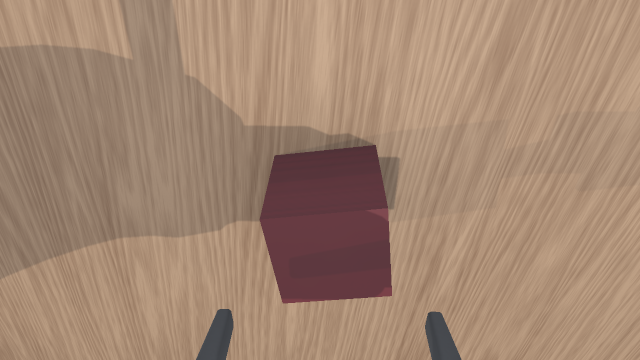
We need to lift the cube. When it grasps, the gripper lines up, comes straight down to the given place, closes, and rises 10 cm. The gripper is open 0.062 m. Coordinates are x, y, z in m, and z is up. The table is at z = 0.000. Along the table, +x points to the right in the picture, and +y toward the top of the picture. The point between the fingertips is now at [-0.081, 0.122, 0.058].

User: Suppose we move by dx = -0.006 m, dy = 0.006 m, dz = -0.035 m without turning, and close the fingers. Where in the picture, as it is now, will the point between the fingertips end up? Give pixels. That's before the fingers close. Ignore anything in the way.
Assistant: [314, 232]

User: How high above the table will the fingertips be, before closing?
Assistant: 0.023 m

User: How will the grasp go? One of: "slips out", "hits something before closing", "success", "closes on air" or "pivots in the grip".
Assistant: success

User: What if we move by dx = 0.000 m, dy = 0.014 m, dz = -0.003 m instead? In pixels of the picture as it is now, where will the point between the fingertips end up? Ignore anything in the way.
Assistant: [329, 282]
